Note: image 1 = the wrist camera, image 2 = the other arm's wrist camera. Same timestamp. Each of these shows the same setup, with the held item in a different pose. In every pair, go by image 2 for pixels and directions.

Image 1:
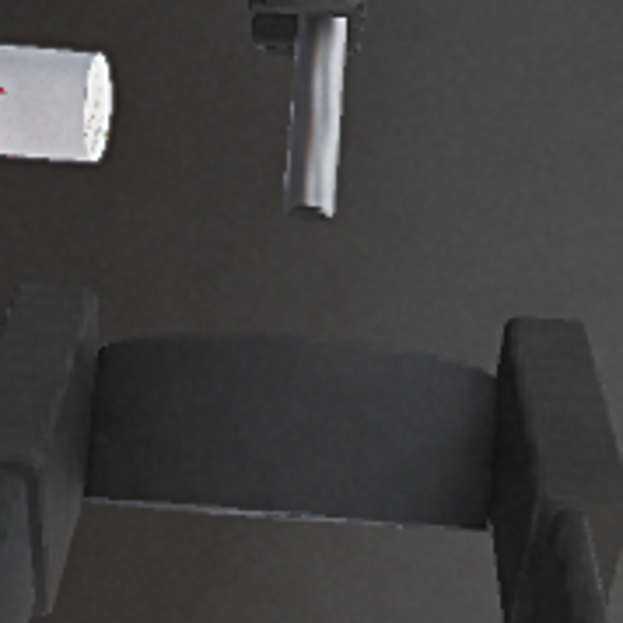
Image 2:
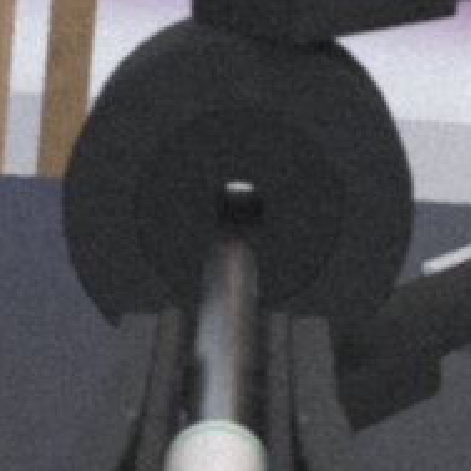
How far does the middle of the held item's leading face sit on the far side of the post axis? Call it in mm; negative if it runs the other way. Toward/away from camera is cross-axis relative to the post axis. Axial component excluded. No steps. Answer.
0.0
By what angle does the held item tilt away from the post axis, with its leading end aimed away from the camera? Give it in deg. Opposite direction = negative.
0
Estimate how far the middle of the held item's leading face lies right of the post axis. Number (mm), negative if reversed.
0.5
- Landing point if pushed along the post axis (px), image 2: (234, 264)
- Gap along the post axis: 20.4 mm

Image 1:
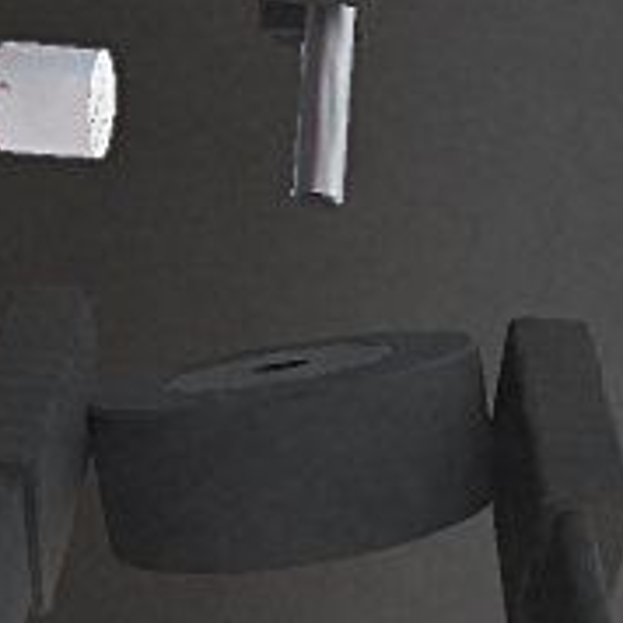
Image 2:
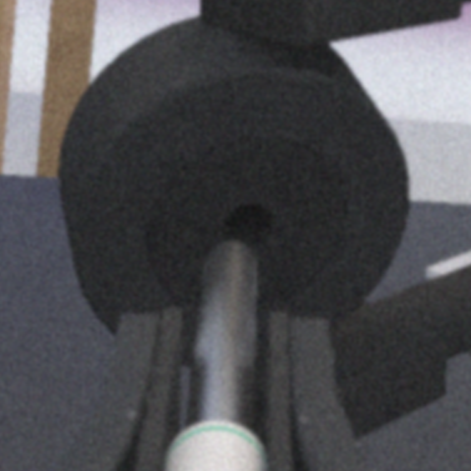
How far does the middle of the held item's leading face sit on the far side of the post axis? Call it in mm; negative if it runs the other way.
3.4
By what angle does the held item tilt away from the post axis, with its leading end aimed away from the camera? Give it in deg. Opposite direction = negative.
13
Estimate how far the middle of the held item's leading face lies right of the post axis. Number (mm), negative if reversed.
2.1
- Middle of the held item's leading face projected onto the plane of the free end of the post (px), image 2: (245, 290)
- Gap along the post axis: 22.8 mm

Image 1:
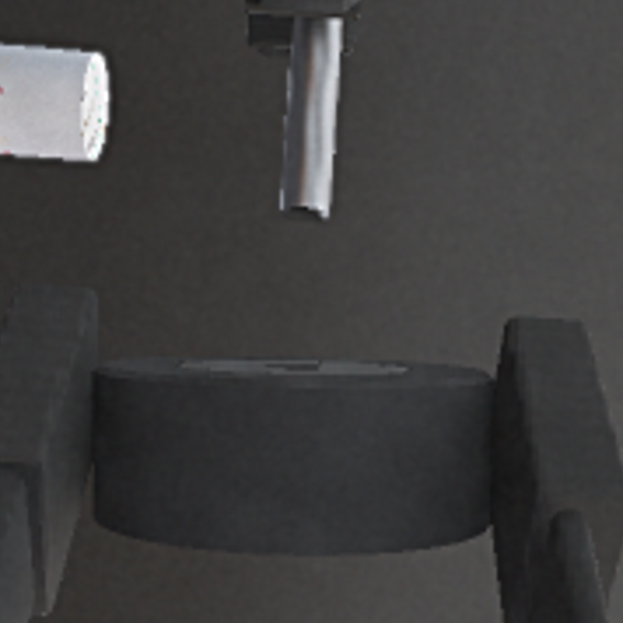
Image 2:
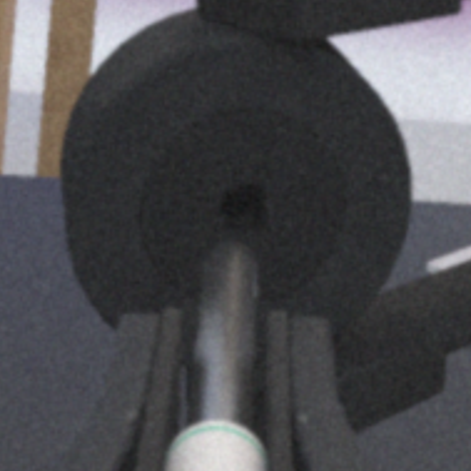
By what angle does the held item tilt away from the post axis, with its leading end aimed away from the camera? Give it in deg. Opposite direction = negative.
2
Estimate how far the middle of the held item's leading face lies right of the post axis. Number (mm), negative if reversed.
1.4
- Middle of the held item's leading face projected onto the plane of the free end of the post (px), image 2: (241, 264)
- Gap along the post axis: 20.5 mm
